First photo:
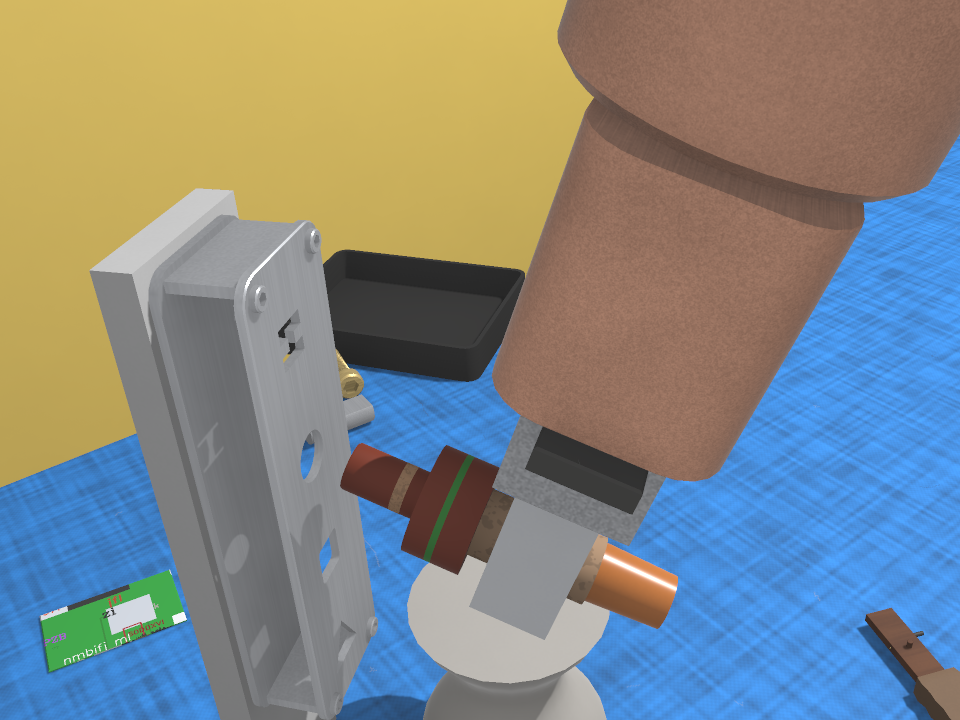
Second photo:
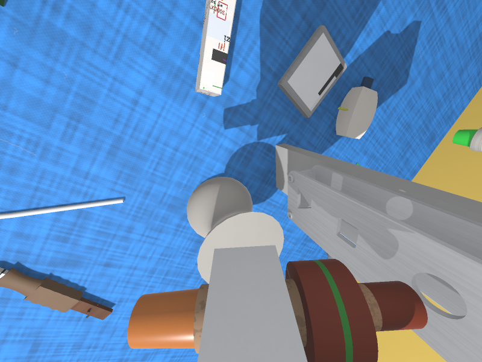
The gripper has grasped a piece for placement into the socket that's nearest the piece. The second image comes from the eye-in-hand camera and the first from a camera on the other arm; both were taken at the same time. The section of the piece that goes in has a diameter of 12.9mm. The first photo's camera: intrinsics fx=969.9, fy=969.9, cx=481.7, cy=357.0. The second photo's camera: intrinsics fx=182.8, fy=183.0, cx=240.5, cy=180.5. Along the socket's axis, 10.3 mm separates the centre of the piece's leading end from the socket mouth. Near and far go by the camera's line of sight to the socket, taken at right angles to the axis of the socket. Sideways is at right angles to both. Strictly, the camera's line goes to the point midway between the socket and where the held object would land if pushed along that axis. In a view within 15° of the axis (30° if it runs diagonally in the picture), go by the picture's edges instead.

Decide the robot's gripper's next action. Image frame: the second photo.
Tilt the piece's rear end 19° toward the bottom of the picture and 3° nearer to the camera, pivoting on its tip. Move the piece 1.6 mm toward the bottom of the picture and 1.1 mm nearer to the camera. Then slide it straight in.
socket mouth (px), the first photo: (312, 456)
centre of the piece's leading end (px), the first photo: (350, 465)
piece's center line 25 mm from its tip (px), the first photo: (439, 503)
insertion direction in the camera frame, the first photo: [-0.97, -0.09, 0.24]
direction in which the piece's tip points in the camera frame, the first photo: [-0.92, -0.38, 0.09]
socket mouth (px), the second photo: (436, 294)
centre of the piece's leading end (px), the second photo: (408, 303)
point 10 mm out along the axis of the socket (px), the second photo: (416, 307)
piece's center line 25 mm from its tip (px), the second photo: (331, 307)
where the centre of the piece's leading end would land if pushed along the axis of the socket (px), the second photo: (428, 291)
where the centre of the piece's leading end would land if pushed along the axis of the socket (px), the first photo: (314, 460)
